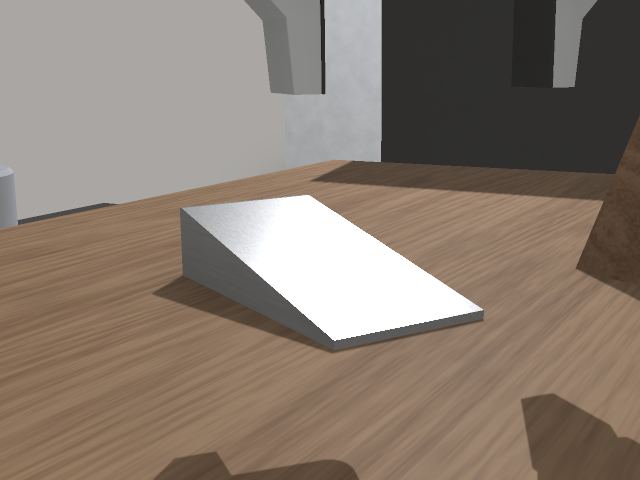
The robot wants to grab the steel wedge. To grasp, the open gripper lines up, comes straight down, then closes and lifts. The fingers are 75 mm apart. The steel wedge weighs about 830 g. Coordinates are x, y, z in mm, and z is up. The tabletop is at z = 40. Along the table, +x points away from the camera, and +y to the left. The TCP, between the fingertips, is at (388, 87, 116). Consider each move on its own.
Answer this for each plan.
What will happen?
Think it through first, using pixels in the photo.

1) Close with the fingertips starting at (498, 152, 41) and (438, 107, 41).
Open fingertips: (250, 253) and (356, 285)
Their height above the table: 1 mm
Way in: a finger hits the steel wedge at (378, 246).
Answer: A finger hits the steel wedge on the way in.

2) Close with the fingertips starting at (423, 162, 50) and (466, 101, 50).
Open fingertips: (206, 273) and (369, 246)
Their height above the table: 10 mm
Way in: clear.
The fingers overlap it by 12 mm from their tips.
Width at the pads: 60 mm
Once gripped, the pads press on it head-on.
Weight: about 830 g
Center of mass: (296, 261), 2 mm horizontally from the middle of where it's gripped
The pads can hold that.
Answer: It's held firmly, and lifts cleanly.
